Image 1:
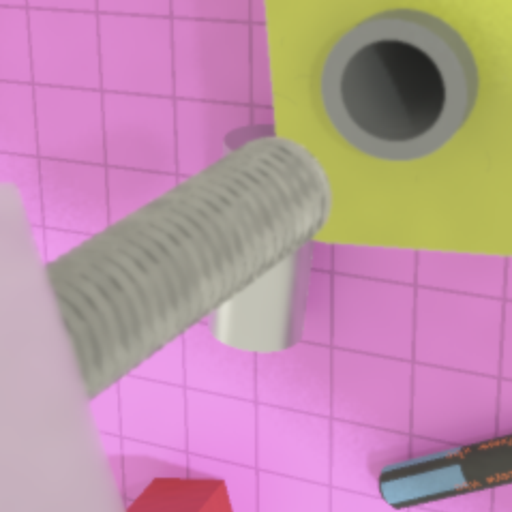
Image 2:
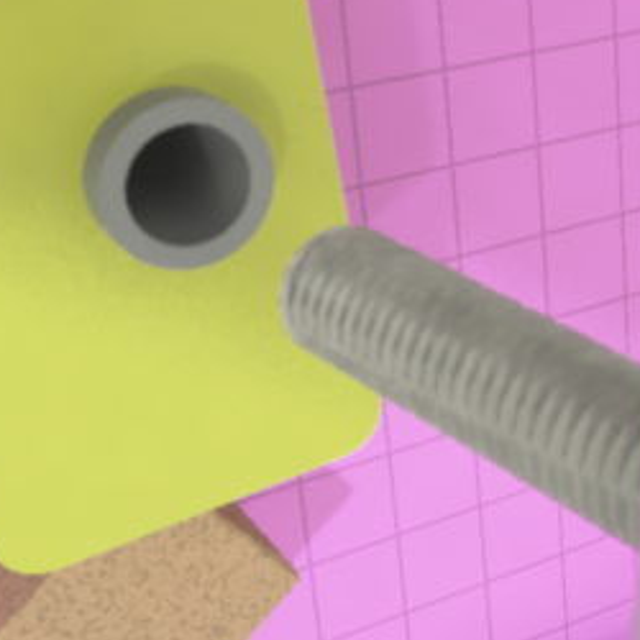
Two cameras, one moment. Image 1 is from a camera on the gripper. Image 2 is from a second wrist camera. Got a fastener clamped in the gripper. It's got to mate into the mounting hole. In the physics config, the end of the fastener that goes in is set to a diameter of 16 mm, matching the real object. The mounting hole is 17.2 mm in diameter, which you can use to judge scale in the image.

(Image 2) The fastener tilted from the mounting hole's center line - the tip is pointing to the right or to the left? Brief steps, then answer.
Tip at (338, 288)
50 mm back along its center line: (616, 442)
If it were straight, that would be at (564, 461)
The difference has a component of 57.2 px to the right
At about 9.62 px/mm, that's 57.2 / 9.62 = 5.9 mm
Its tail end leans asin(5.9 / 50) = 7° that way, so its tip points to the left
Answer: Left

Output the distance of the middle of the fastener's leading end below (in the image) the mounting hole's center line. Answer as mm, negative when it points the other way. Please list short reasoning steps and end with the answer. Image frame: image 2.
Tip at (338, 288), mounting hole at (189, 185)
Gap along the axis ≈ 45.2 mm
Pushed straight in, it lands at (196, 180)
Its miss has a component of 4.1 px toward the top of the picture
Scale that way ≈ 7.14 px/mm
Offset = 4.1 / 7.14 = 0.6 mm
Answer: -0.6
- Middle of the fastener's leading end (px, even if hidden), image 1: (281, 189)
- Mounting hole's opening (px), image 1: (392, 91)
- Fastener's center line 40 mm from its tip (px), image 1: (117, 298)
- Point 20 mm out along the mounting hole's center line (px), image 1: (350, 129)
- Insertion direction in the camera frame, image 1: [0.53, -0.36, 0.77]
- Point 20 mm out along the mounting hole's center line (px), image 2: (246, 229)
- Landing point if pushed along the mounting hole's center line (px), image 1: (385, 93)
